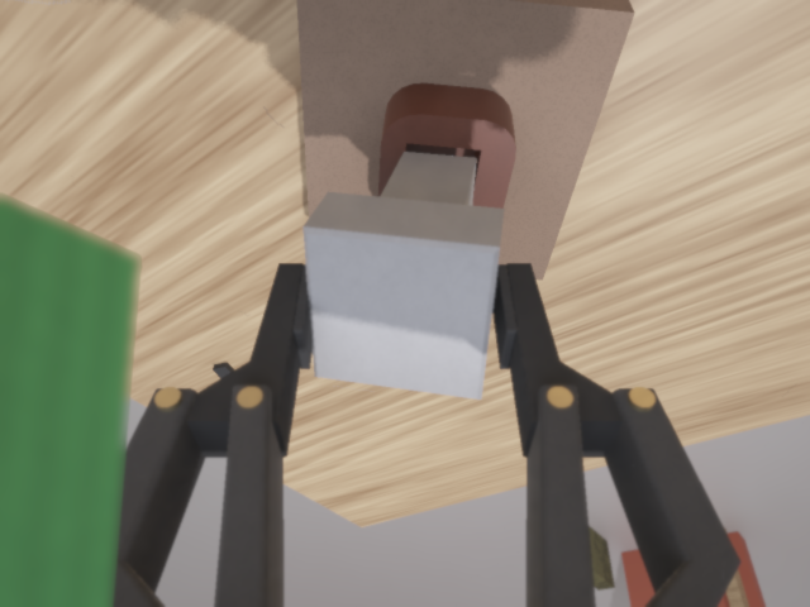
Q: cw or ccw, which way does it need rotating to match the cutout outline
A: cw
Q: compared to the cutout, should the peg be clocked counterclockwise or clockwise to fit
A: clockwise
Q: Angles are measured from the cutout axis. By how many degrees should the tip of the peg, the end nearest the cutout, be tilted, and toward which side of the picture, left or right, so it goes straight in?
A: 7° to the left
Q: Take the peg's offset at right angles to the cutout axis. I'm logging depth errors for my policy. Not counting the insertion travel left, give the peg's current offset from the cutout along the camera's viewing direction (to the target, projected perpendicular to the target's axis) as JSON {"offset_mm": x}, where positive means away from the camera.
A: {"offset_mm": 1.0}
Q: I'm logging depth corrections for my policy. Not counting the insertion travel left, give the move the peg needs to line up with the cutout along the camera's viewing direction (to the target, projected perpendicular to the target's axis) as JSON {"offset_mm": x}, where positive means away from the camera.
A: {"offset_mm": -1.0}
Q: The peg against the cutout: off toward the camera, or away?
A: away
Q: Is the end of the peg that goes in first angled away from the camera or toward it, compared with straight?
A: away
